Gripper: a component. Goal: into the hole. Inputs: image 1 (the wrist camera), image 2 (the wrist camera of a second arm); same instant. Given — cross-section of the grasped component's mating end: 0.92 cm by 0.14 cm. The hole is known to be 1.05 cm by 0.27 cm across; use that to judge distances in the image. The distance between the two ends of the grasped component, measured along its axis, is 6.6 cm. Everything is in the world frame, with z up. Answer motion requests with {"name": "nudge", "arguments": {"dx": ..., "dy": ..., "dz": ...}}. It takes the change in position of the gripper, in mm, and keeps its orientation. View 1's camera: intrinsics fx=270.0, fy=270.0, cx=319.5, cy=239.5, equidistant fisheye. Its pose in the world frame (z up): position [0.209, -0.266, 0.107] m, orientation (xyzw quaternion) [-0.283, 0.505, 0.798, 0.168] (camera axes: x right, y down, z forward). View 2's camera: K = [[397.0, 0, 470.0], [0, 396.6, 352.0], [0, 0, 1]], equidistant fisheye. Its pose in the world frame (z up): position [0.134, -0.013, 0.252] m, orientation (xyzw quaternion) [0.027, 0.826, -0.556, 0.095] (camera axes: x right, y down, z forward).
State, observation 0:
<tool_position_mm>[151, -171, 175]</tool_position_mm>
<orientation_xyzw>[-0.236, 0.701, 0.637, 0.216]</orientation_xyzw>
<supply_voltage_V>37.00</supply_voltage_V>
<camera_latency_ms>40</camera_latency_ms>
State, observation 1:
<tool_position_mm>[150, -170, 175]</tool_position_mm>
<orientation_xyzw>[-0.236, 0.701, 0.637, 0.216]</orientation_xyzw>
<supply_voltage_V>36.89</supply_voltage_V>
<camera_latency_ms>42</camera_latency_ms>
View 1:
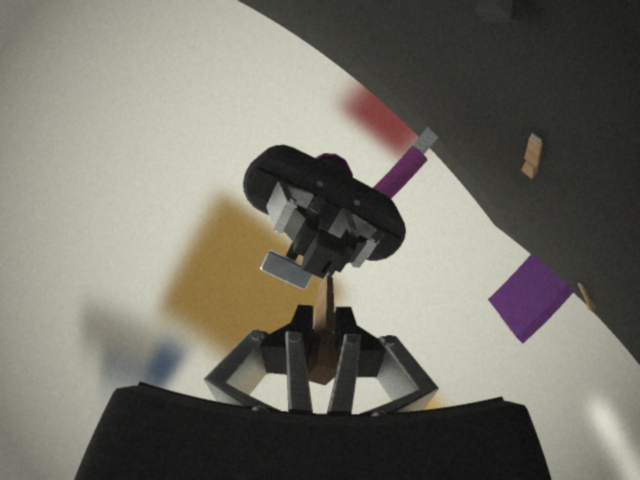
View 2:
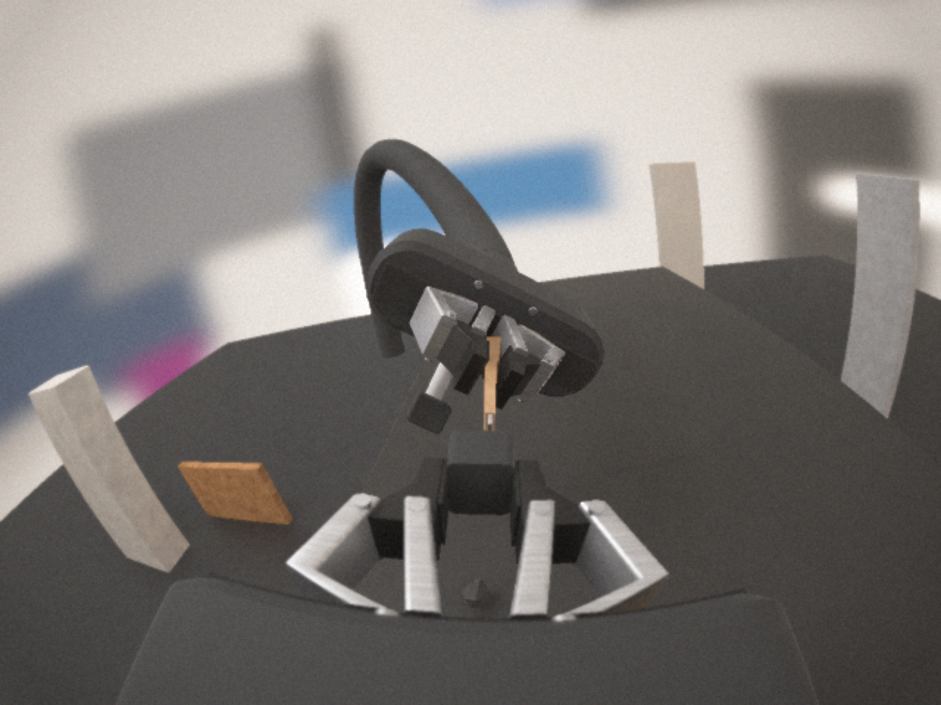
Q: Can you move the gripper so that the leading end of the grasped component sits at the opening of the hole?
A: {"name": "nudge", "arguments": {"dx": 0, "dy": 10, "dz": -1}}

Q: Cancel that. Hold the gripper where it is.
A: {"name": "nudge", "arguments": {"dx": 0, "dy": 0, "dz": 0}}

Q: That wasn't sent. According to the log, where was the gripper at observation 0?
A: [151, -171, 175]
